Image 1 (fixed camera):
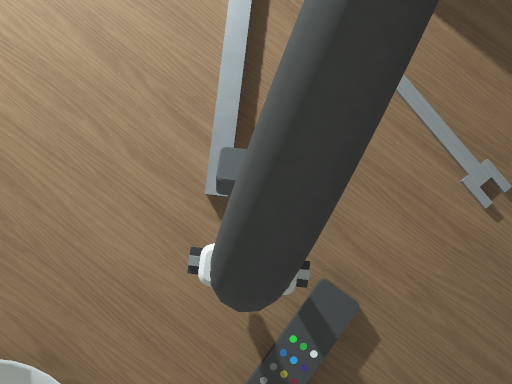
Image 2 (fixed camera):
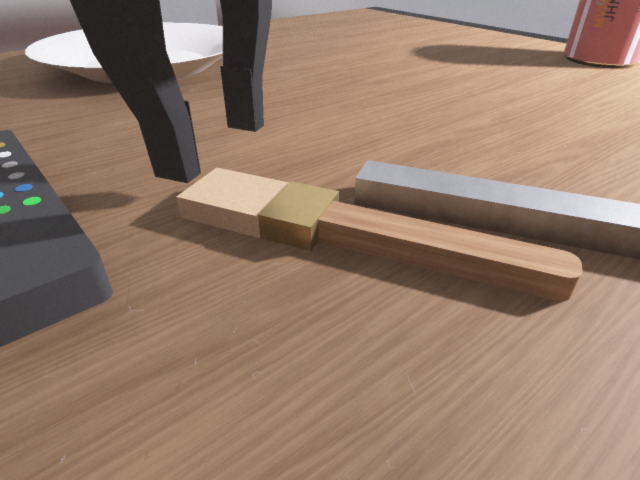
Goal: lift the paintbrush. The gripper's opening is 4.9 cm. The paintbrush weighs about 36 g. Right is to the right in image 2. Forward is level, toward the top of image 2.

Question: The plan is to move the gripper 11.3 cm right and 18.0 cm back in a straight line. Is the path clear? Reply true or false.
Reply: true
